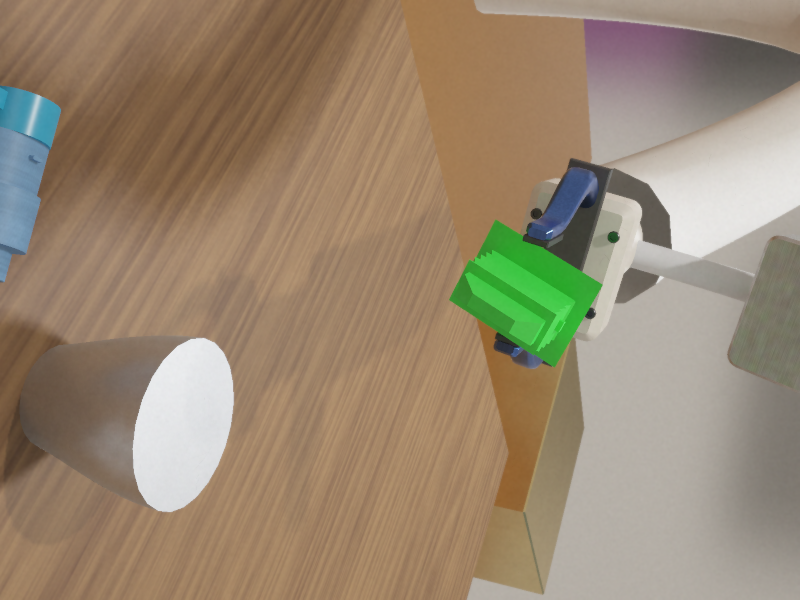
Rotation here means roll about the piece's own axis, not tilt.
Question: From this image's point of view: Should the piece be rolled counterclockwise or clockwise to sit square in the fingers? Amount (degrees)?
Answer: counterclockwise, 13°
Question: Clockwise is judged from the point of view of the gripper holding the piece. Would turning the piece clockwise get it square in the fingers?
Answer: yes
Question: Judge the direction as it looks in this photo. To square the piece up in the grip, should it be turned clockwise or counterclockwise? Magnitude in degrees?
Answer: counterclockwise, 13°
